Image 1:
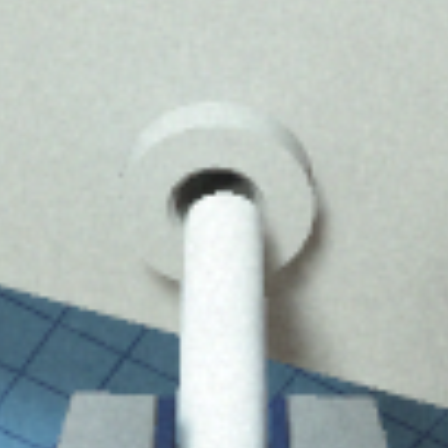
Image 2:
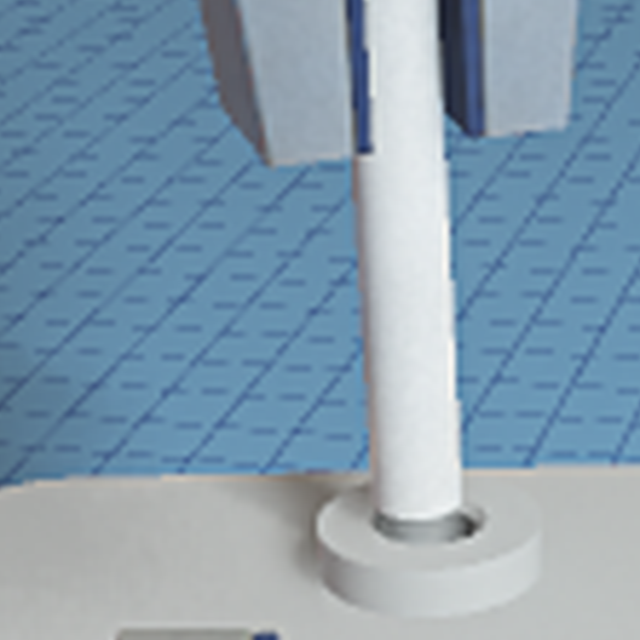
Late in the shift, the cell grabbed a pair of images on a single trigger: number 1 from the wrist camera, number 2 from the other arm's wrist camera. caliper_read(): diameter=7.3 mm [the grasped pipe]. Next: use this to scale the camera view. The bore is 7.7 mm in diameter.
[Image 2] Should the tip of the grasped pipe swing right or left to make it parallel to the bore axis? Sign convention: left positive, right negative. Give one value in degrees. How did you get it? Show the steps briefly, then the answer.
Tip at (416, 500)
30 mm back along its center line: (397, 149)
If it were straight, that would be at (400, 148)
The difference has a component of 2.8 px left
At about 13.12 px/mm, that's 2.8 / 13.12 = 0.2 mm
Its rear end leans asin(0.2 / 30) = 0° that way
Answer: 0
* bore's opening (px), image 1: (216, 209)
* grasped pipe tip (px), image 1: (224, 225)
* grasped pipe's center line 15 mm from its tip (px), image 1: (223, 325)
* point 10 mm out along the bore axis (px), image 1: (214, 273)
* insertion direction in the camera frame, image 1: [0.05, -0.61, 0.79]
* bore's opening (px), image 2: (429, 519)
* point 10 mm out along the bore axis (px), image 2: (423, 407)
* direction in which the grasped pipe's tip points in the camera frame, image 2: [0.06, 0.90, 0.42]
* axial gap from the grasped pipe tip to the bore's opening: 1.6 mm
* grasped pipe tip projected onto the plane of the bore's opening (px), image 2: (417, 517)
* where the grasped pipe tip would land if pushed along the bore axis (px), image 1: (224, 215)
